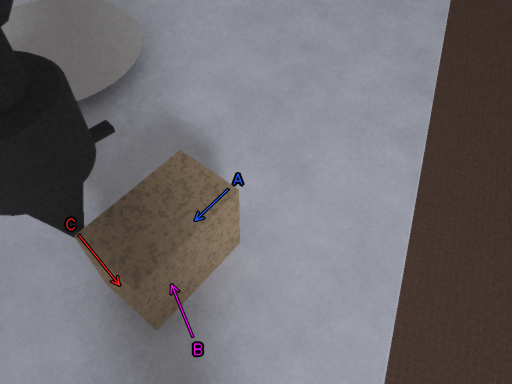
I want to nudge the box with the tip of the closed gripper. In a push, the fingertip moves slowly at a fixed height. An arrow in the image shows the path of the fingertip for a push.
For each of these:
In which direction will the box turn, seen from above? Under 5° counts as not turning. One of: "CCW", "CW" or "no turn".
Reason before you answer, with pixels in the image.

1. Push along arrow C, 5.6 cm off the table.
Center of mass: (168, 240)
Path: (79, 235) to (119, 285)
Looking along the push, its line passes 5.4 cm right of the center of mass.
Pushing on the right turns it counterclockwise.
Answer: CCW
